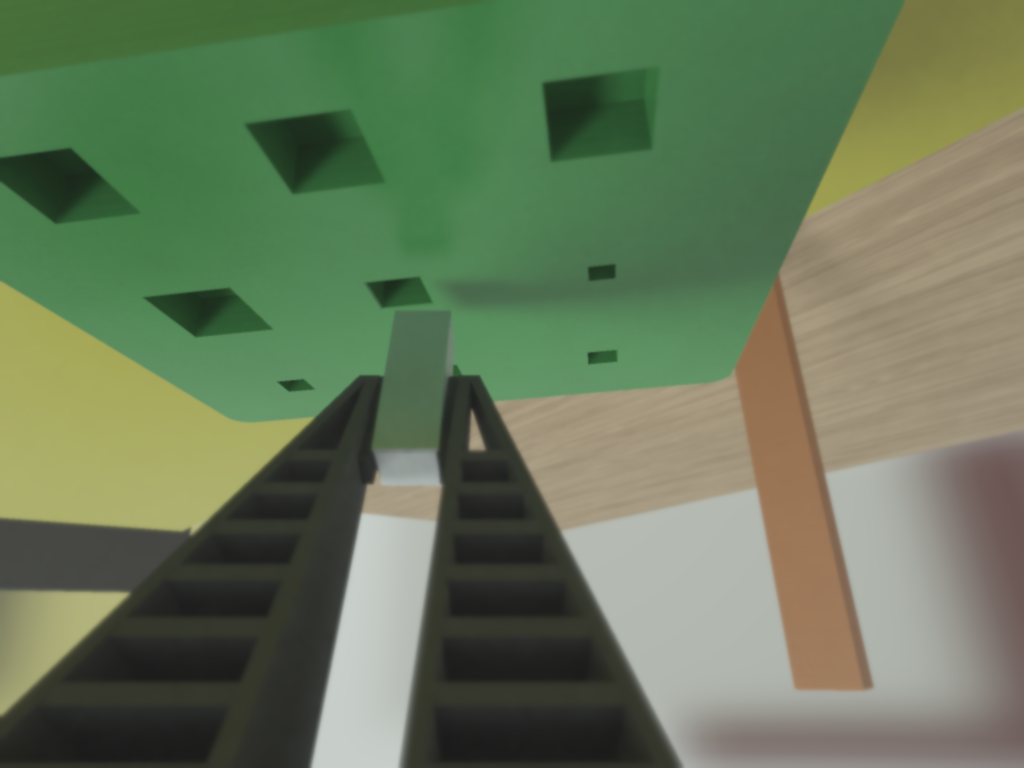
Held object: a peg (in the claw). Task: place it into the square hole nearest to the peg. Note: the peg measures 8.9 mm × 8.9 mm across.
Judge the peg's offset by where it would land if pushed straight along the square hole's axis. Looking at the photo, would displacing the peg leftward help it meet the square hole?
Yes
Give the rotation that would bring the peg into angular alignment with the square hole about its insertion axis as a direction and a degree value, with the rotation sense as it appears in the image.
anticlockwise 8 deg
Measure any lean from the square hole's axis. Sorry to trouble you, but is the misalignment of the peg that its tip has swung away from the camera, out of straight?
Yes
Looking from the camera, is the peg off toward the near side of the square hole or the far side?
Near side
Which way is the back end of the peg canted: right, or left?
It's canted left.
